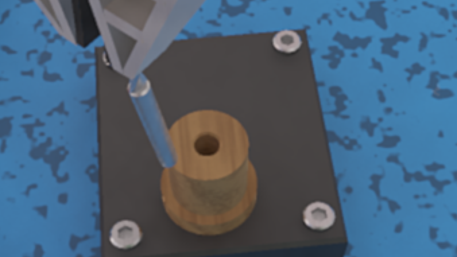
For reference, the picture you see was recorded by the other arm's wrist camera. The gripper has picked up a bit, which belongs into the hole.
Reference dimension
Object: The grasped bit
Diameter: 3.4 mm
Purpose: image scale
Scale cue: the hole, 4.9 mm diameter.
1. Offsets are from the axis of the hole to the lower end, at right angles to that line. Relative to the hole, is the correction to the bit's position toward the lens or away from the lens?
Away from the lens

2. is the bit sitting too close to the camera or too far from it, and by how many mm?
too close to the camera, 6.0 mm

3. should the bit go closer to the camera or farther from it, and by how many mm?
farther from the camera, 6.0 mm

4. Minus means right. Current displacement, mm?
7.2 mm

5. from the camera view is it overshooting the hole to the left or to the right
to the left

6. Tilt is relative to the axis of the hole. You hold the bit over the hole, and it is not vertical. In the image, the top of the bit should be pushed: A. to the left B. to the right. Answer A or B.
B

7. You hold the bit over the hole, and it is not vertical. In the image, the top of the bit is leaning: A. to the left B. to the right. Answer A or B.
A

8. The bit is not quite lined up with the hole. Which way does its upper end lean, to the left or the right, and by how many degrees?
To the left, 7°

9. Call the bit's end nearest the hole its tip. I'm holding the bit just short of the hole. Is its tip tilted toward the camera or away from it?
Away from the camera.

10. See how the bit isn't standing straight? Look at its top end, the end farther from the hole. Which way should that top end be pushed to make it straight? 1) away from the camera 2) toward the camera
1
